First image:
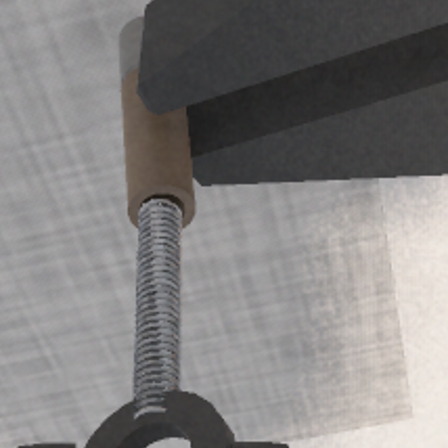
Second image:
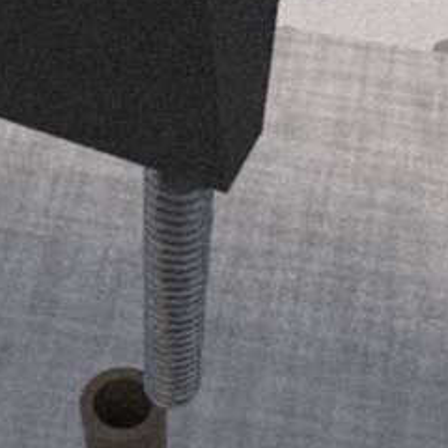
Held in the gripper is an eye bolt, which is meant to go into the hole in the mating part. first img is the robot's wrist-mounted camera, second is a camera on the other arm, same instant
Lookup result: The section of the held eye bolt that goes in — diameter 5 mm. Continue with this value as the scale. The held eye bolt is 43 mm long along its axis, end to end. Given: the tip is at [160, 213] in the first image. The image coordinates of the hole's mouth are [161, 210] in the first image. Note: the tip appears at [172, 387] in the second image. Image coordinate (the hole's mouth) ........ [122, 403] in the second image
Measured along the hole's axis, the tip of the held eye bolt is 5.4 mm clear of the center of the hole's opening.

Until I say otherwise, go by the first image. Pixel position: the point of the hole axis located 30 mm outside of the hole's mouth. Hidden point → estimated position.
[178, 415]
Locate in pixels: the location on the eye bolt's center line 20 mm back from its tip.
[157, 352]
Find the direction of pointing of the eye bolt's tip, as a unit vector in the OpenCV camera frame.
[0.00, -0.85, 0.53]
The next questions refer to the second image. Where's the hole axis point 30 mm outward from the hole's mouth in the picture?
[100, 172]
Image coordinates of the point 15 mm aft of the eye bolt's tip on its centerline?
[176, 270]
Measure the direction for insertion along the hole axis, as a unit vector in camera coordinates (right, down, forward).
[0.00, 0.43, 0.90]
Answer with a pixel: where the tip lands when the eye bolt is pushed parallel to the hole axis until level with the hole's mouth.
[172, 418]
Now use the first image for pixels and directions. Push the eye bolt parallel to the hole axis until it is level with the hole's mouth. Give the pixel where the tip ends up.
[157, 179]
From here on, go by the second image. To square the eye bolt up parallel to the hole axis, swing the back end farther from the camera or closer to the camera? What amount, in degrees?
3° closer
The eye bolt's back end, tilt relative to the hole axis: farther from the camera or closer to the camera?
Farther
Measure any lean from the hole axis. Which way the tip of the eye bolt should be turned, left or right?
It should be turned to the right.
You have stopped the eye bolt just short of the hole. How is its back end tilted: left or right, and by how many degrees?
Right, 2°
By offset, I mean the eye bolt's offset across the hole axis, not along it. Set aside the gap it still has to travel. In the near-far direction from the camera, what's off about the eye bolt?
It's too near the camera.
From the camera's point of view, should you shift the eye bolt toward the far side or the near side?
The far side
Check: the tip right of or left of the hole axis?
Right
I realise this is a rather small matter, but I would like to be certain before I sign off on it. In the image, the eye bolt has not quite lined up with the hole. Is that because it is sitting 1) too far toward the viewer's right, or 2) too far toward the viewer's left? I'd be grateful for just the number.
1
